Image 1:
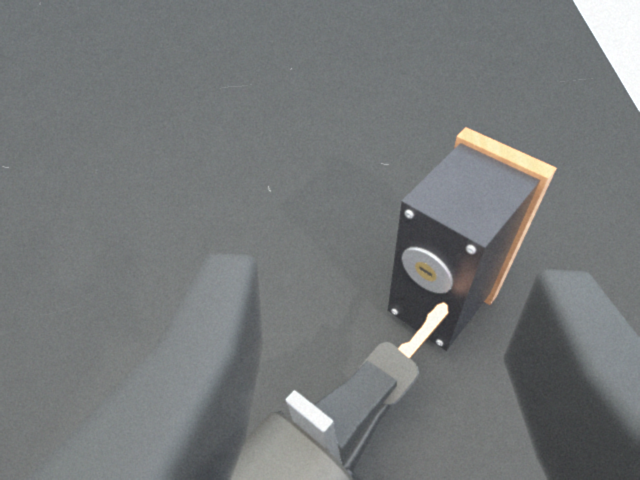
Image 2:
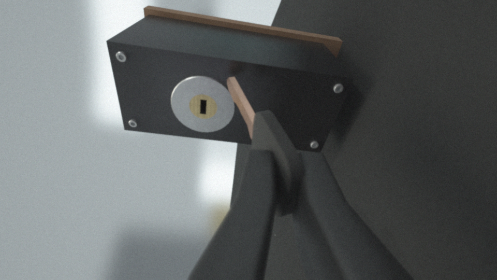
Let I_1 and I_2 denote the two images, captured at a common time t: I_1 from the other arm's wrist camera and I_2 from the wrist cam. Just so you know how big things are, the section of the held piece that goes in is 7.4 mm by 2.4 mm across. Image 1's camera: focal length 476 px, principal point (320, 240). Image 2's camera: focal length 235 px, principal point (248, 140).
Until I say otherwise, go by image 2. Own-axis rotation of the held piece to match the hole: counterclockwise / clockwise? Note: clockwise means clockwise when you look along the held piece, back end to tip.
Clockwise
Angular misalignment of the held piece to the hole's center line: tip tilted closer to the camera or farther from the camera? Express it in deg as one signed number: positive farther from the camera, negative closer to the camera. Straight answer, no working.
-3
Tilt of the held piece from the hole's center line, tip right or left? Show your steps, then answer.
Tip at (229, 81)
50 mm back along its center line: (276, 171)
If it were straight, that would be at (219, 161)
The difference has a component of 59.8 px right
At about 3.53 px/mm, that's 59.8 / 3.53 = 16.9 mm
Its back end leans asin(16.9 / 50) = 20° that way, so its tip points left
=> Left
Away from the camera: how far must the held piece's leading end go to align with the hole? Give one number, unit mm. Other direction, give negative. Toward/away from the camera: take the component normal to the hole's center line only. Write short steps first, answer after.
Image 2: tip at (229, 81), hole at (203, 107)
Image 1: tip at (445, 305), hole at (425, 271)
Let g be the gap along the axis, d the offset away from image 2's camera, and s the offset to the right in image 2
s ≈ 9.2 mm
In image 2 it looks -13.8 mm out along the axis: 0.52 g + 0.85 d - 0.06 s = -13.8
In image 1 it looks 6.7 mm out along the axis: 0.85 g + 0.08 d + 0.52 s = 6.7
Solving: g = 3.9 mm, d = -18.0 mm
=> 18.0
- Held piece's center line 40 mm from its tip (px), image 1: (396, 362)
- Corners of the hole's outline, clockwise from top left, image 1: (419, 266), (432, 274), (431, 277), (419, 269)
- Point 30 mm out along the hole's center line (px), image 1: (392, 309)
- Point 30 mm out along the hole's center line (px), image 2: (192, 146)
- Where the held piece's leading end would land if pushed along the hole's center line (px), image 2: (230, 77)
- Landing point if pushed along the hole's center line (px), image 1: (449, 300)
